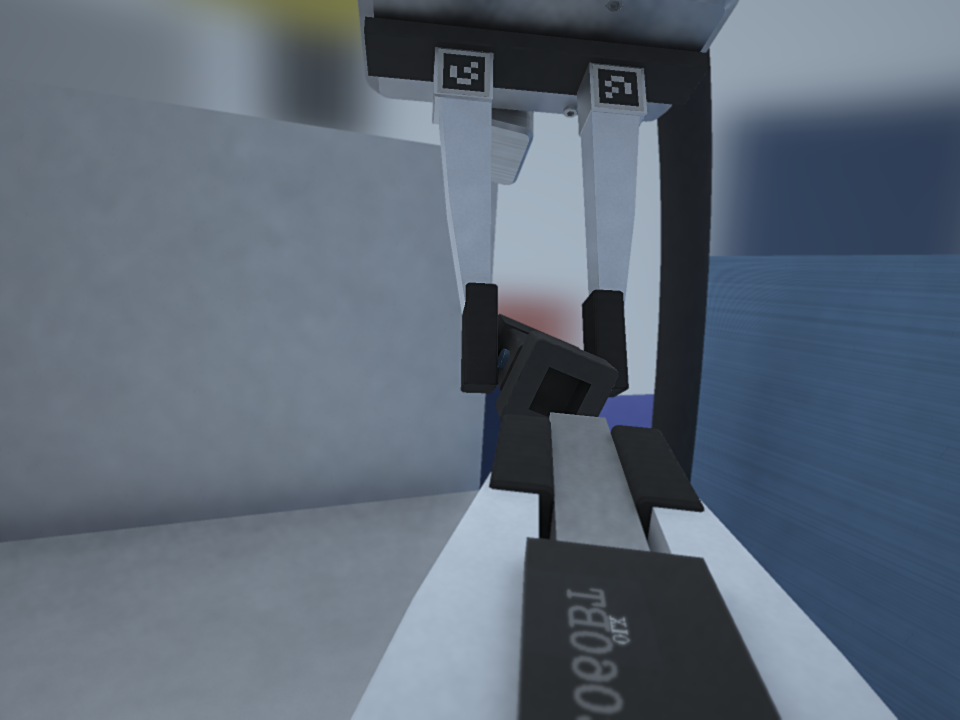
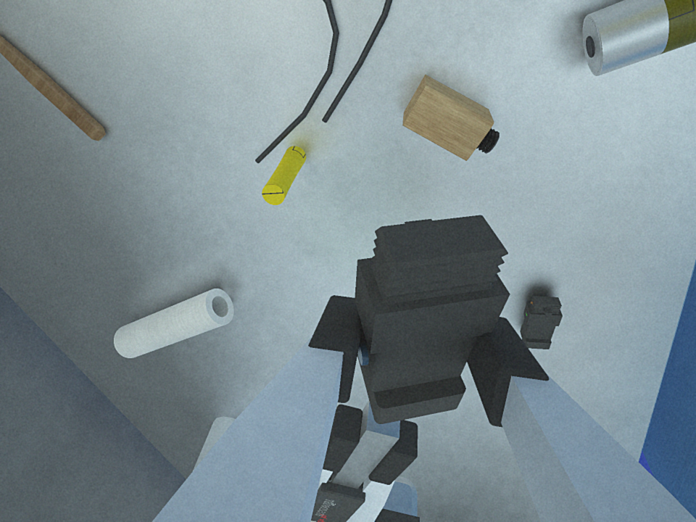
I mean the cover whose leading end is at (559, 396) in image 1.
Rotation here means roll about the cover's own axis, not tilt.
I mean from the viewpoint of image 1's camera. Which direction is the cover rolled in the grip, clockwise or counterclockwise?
clockwise
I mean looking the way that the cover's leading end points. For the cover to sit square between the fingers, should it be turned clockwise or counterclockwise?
clockwise
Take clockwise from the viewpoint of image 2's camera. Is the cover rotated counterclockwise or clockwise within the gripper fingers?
counterclockwise
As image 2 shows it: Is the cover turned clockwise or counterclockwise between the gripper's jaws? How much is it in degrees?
counterclockwise, 20 degrees
